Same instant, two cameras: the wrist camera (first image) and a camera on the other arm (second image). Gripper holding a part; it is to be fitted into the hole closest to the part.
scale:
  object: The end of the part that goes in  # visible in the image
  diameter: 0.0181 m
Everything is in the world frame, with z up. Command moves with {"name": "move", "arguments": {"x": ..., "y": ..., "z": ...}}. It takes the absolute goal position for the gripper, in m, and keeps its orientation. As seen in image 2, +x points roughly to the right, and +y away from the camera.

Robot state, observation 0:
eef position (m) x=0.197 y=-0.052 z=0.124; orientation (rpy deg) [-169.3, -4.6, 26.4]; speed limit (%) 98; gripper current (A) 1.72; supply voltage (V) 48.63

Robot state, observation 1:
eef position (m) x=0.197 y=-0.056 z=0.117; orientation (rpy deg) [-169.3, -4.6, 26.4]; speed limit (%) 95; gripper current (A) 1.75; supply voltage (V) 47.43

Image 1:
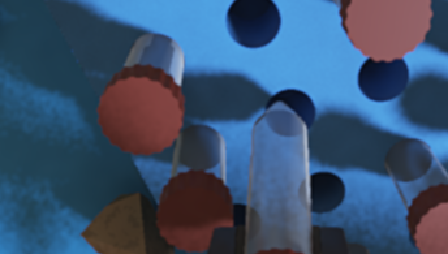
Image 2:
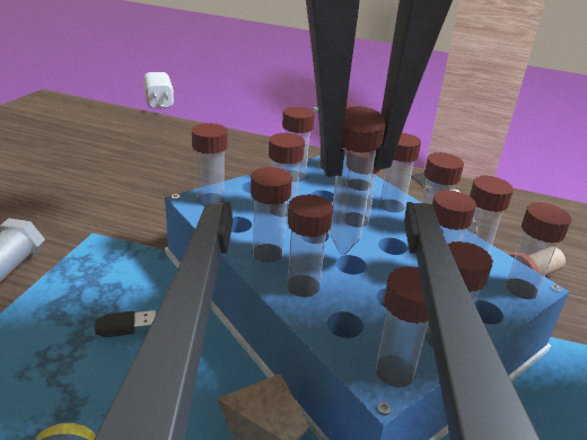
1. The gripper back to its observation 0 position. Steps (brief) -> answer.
Now at x=0.197 y=-0.056 z=0.117
Move by x=0.000 y=0.004 z=0.007
x: 0.197 + 0.000 = 0.197
y: -0.056 + 0.004 = -0.052
z: 0.117 + 0.007 = 0.124
Answer: {"name": "move", "arguments": {"x": 0.197, "y": -0.052, "z": 0.124}}

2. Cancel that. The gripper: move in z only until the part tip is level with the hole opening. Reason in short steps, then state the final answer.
Now at x=0.197 y=-0.056 z=0.117
Move by x=0.000 y=0.000 z=-0.006
x: 0.197 + 0.000 = 0.197
y: -0.056 + 0.000 = -0.056
z: 0.117 - 0.006 = 0.111
Answer: {"name": "move", "arguments": {"x": 0.197, "y": -0.056, "z": 0.111}}
